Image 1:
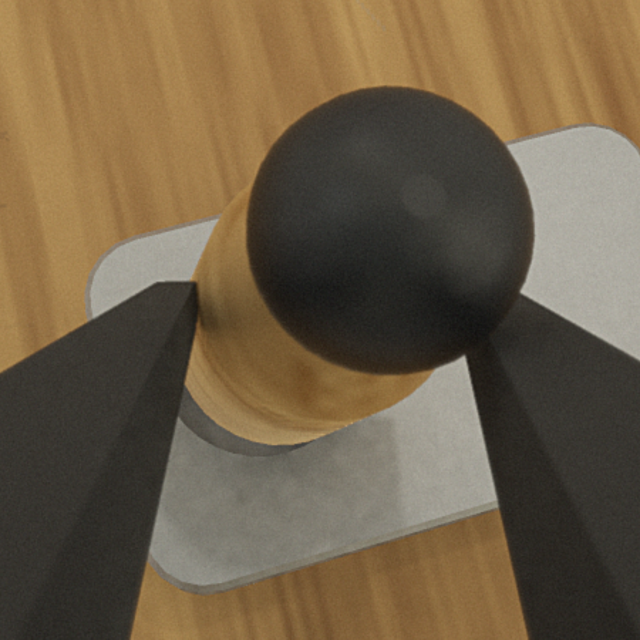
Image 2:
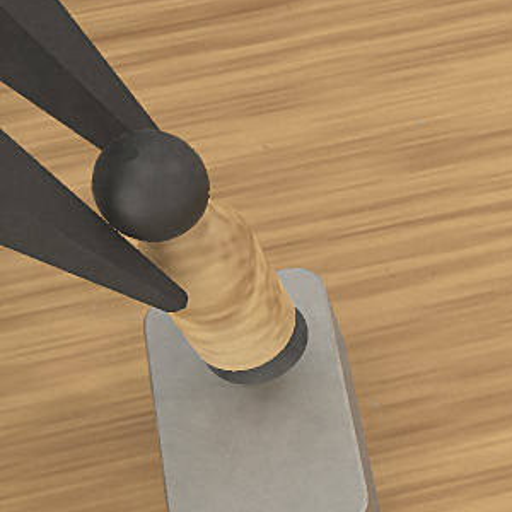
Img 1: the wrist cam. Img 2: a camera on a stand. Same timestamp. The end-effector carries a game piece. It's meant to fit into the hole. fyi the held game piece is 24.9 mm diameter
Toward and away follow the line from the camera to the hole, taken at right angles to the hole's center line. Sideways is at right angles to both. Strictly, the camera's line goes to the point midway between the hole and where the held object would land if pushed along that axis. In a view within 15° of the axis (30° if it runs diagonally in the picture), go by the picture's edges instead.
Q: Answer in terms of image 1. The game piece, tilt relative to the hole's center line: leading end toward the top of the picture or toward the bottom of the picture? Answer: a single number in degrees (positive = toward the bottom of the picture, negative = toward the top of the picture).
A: -3
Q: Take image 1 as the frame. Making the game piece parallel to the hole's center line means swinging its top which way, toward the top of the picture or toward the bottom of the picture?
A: up
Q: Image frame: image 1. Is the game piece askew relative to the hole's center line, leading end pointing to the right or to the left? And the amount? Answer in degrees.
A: 6 deg left
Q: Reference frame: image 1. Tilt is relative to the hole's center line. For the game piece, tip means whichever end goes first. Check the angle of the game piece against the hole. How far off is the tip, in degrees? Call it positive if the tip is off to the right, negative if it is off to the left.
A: -6°
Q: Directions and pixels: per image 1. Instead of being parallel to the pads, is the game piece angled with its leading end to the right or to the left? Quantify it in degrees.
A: 10 deg left
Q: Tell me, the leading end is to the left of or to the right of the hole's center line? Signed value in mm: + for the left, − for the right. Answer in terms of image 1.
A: -2.1
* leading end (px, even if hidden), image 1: (280, 337)
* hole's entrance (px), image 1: (260, 351)
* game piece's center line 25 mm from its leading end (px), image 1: (315, 302)
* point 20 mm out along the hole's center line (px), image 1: (265, 319)
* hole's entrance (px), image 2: (255, 339)
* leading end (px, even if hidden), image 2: (243, 324)
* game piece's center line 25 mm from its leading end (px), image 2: (208, 271)
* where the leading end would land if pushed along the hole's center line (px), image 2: (253, 346)
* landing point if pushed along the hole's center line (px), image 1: (276, 351)
